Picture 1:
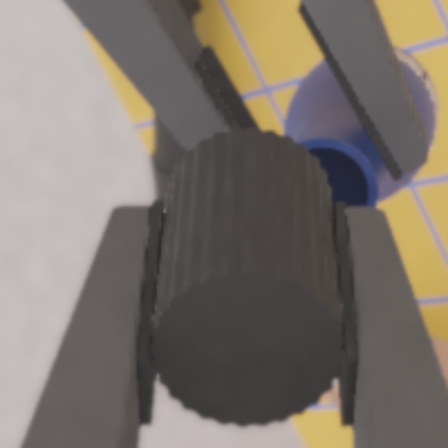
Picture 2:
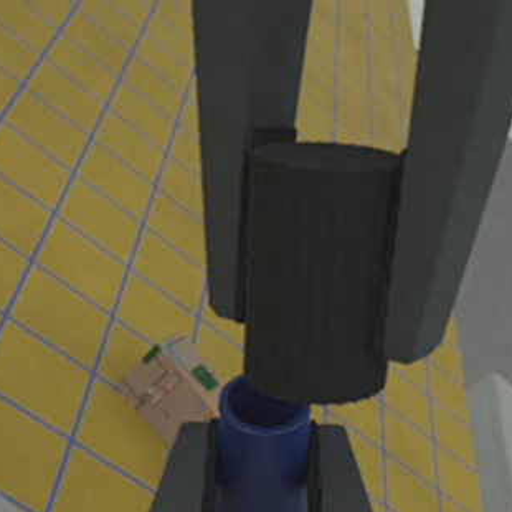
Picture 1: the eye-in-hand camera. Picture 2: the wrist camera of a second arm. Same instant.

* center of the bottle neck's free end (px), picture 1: (324, 191)
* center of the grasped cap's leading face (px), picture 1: (249, 199)
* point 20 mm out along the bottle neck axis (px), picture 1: (302, 229)
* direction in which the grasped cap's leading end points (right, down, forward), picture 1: [-0.02, -0.52, 0.86]
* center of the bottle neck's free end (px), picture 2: (265, 400)
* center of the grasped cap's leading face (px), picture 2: (314, 376)
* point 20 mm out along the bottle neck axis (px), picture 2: (269, 293)
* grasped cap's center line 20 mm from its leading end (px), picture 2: (324, 233)
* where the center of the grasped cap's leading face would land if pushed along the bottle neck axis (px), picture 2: (310, 423)
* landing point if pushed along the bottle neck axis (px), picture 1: (261, 183)
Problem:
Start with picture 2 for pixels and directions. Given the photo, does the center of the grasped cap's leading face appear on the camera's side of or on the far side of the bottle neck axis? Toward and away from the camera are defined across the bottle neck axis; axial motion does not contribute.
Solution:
camera's side
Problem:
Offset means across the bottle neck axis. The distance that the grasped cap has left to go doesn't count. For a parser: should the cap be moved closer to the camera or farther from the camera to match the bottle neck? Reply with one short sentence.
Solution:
It should be moved farther from the camera.
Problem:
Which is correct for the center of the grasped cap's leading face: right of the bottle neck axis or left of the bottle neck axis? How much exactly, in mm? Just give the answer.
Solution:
7 mm right
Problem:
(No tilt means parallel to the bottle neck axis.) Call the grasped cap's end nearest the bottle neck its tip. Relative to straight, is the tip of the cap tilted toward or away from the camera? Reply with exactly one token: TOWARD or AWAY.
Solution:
TOWARD
